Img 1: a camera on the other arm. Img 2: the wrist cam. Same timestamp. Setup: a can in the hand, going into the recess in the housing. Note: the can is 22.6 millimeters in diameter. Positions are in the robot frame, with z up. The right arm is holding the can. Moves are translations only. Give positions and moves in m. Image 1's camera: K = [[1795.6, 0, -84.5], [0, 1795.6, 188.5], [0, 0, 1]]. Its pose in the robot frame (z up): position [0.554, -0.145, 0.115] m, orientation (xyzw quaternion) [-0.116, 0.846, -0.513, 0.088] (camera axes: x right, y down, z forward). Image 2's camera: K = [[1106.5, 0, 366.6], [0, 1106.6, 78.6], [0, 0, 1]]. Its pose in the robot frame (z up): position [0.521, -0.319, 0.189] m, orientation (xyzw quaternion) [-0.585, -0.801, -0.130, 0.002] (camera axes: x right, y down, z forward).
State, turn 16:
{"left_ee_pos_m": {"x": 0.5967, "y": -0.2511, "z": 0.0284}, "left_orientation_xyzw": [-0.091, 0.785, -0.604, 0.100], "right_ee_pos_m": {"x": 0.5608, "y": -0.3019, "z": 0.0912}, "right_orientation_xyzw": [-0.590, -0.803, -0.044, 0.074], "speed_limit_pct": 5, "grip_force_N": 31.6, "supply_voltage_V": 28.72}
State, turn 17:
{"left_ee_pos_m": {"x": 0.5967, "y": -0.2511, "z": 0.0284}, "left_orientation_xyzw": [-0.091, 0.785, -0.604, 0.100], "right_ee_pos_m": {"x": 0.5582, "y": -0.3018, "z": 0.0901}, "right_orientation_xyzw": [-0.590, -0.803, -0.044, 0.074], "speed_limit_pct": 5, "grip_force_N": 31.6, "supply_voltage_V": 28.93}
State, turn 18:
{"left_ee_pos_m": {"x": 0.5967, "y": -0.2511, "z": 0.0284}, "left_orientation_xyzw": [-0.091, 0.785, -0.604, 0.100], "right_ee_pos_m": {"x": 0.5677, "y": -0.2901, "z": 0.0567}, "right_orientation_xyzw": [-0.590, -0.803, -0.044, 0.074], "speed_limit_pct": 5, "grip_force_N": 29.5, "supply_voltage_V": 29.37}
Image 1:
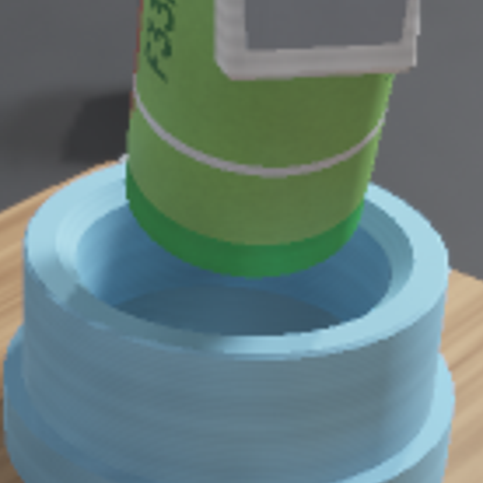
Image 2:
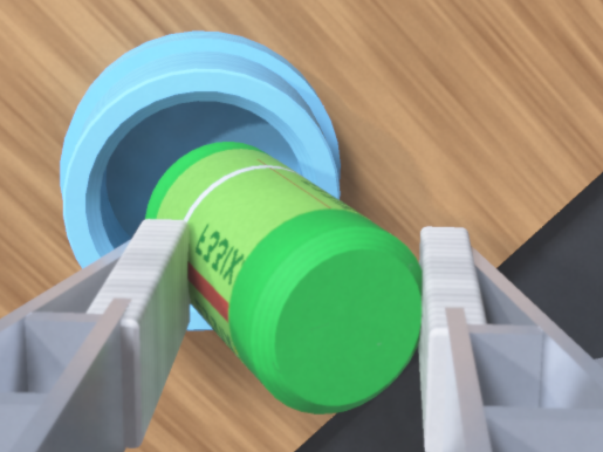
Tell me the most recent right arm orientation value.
[-0.590, -0.803, -0.044, 0.074]
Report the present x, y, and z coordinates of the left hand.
{"x": 0.5967, "y": -0.2511, "z": 0.0284}
